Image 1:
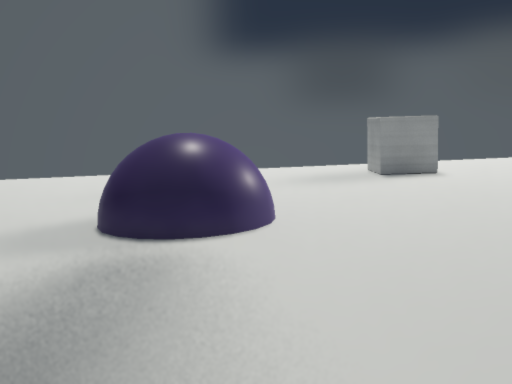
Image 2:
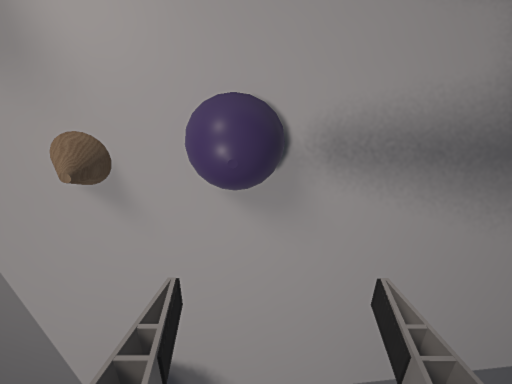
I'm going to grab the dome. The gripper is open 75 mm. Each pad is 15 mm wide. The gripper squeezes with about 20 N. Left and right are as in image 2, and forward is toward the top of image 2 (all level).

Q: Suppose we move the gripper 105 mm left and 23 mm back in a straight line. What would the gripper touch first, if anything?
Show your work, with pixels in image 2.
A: Path of the gripper's tip: (277, 291) to (25, 330)
Height above the table: 142 mm to 142 mm
Nothing is in the way.
Answer: Nothing
